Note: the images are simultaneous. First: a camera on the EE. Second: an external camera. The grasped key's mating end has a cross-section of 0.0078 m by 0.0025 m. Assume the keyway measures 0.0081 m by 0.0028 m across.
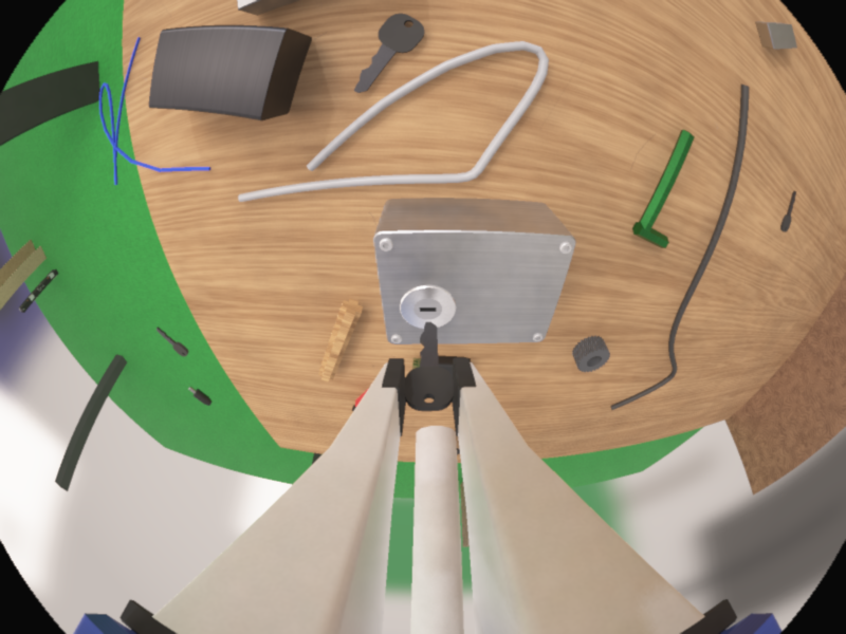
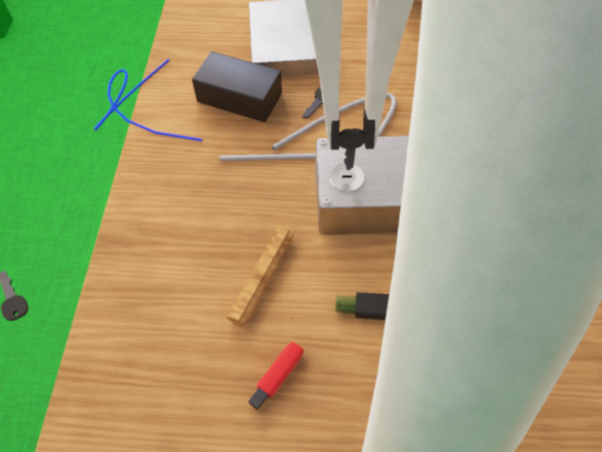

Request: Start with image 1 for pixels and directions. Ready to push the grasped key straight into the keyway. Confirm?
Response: Yes. It's lined up and straight, so push it straight in.
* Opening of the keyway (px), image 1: [427, 309]
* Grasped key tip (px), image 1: [428, 323]
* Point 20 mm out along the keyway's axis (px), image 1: [428, 339]
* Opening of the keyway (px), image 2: [347, 176]
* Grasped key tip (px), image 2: [348, 168]
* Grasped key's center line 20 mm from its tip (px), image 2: [349, 152]
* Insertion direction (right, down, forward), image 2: [0.01, 0.52, 0.85]
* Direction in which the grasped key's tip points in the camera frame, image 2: [0.01, 0.52, 0.85]
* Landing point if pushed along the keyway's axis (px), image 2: [347, 176]
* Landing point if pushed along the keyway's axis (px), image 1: [428, 309]
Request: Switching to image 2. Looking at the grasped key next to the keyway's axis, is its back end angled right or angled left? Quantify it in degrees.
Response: 0°
